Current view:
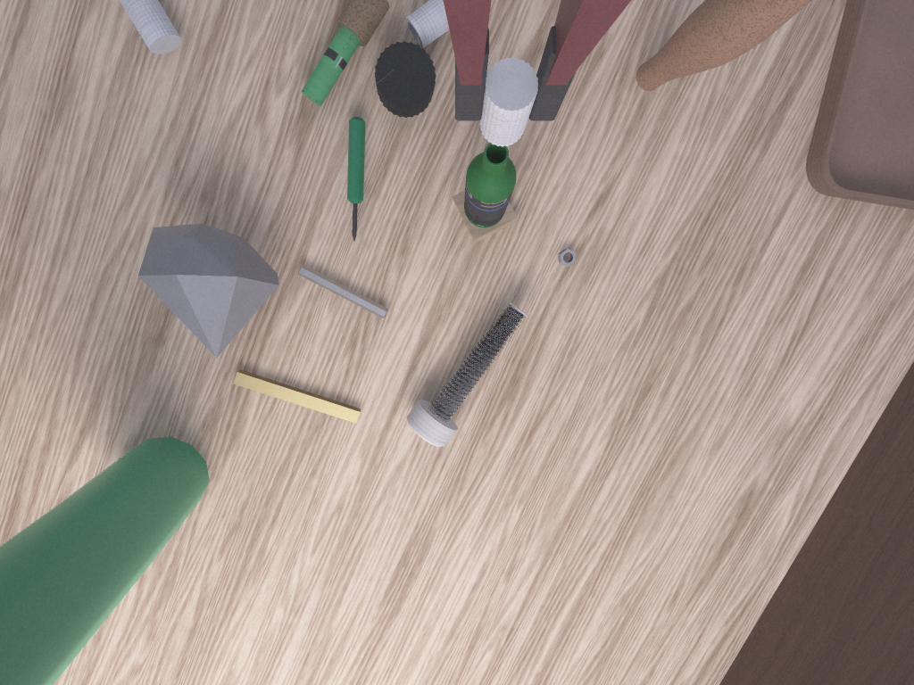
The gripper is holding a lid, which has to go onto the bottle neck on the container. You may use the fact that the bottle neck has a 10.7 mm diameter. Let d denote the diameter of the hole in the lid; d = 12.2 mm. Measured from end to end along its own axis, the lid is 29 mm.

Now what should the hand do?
It's lined up and straight, so slide it straight on.
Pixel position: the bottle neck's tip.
(496, 153)
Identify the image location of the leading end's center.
(502, 124)
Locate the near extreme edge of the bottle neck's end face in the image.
(493, 165)
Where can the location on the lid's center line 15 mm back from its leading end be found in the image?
(507, 104)
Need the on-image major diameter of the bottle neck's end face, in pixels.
25
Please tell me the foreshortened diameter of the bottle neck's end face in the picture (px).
25
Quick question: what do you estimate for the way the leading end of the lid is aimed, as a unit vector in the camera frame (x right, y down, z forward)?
[-0.01, 0.00, 1.00]
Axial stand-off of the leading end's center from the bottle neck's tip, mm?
29.7 mm
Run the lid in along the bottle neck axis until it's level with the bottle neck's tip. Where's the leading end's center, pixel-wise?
(496, 154)
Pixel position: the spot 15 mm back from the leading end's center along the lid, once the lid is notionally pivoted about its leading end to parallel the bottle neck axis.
(506, 104)
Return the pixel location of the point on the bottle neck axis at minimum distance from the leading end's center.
(503, 123)
